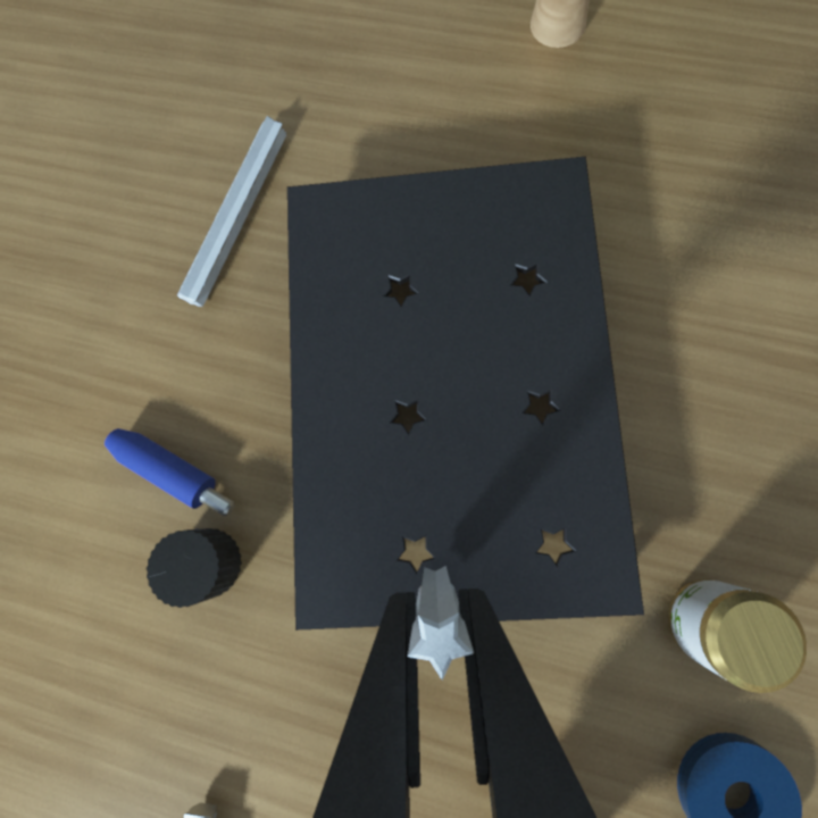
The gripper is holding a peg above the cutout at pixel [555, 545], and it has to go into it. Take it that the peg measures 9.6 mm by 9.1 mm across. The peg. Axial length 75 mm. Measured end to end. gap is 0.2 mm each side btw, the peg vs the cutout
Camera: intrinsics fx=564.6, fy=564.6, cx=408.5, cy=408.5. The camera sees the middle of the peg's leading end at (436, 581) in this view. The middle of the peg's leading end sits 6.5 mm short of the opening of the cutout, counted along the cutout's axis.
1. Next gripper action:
Tilt the peg's rear end 3 degrees left, pivoting on its leading end. Move the peg 33.6 mm right and 9.4 mm toward the top of the picture. Then push it straight in.
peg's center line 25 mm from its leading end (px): (436, 594)
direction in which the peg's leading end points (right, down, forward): [0.04, 0.18, 0.98]
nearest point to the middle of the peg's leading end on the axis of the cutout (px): (559, 546)
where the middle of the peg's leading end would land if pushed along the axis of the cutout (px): (436, 578)
